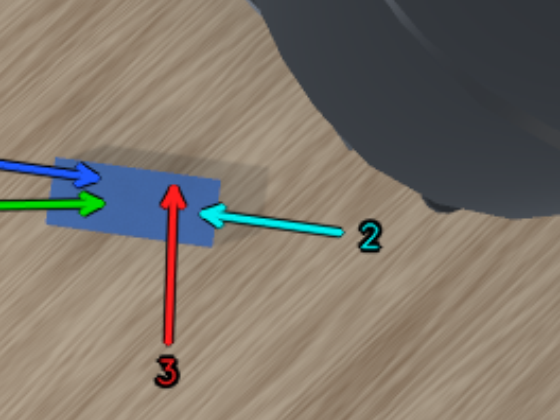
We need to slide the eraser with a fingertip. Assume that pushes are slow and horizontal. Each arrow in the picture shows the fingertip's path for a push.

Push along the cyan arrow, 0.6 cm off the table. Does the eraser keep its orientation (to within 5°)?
Yes
